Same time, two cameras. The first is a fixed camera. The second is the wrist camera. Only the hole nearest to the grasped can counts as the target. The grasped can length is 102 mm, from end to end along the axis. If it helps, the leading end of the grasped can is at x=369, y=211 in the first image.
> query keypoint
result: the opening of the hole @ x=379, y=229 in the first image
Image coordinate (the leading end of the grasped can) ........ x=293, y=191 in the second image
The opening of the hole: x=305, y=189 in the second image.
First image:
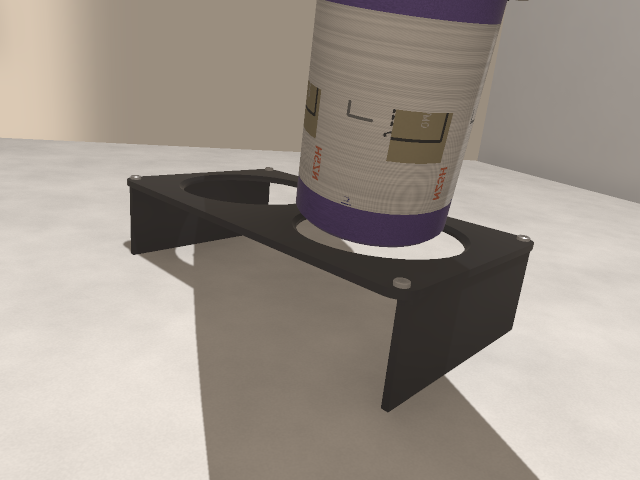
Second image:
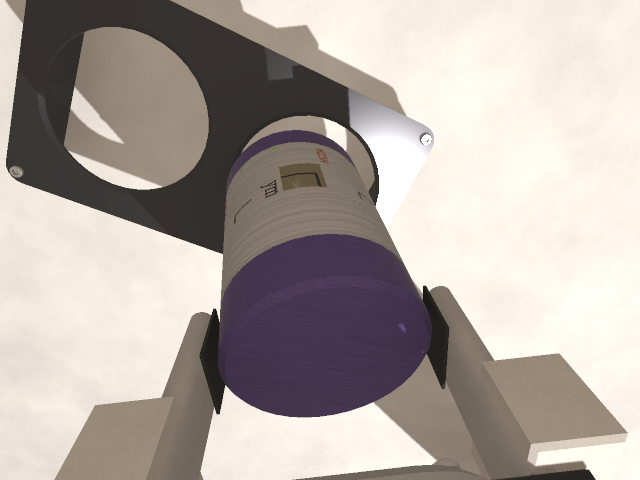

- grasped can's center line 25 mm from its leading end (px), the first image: x=379, y=157
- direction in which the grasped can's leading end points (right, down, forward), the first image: [-0.12, 0.86, 0.49]
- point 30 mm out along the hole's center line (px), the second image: x=307, y=211
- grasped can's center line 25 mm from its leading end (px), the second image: x=299, y=219
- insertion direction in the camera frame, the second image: [-0.06, -0.44, 0.89]
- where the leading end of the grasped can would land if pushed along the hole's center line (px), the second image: x=293, y=187
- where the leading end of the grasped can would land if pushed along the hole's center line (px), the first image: x=367, y=226
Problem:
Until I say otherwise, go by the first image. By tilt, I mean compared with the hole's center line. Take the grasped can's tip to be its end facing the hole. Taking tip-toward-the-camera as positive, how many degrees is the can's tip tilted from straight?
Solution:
-12 degrees
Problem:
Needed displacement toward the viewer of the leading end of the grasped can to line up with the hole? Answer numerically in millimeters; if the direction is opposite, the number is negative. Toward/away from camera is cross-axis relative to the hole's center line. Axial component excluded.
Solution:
+3
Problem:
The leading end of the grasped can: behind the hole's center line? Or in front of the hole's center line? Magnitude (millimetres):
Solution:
3 mm behind
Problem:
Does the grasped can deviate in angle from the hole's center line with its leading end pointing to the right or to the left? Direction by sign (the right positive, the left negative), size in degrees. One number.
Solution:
-3
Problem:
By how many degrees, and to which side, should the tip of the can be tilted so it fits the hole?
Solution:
3° to the right
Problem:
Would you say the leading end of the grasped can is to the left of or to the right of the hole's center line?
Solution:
left
